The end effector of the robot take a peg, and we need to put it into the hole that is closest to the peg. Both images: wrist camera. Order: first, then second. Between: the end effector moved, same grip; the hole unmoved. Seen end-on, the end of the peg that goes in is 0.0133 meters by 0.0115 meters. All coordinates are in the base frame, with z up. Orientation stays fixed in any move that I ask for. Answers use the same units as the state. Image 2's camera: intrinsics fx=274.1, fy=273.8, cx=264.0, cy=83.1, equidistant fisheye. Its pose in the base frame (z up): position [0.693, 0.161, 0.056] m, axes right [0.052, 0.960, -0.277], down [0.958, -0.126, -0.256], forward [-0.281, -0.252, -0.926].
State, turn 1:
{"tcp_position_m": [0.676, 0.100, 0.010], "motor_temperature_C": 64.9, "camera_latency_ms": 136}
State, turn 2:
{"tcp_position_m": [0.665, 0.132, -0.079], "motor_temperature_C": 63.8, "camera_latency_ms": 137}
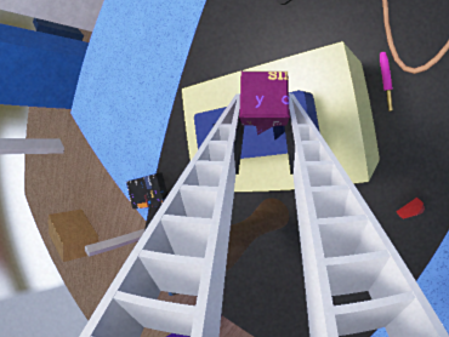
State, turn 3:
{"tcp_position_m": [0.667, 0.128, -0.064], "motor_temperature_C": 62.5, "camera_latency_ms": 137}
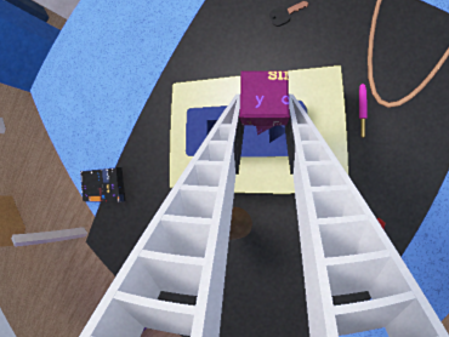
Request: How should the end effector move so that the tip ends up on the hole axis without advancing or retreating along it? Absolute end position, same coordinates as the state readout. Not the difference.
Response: [0.669, 0.128, -0.064]

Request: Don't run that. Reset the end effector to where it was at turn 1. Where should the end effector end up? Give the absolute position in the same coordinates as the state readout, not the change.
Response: [0.676, 0.100, 0.010]

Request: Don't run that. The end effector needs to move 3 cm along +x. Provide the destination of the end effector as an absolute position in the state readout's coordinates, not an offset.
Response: [0.697, 0.128, -0.064]
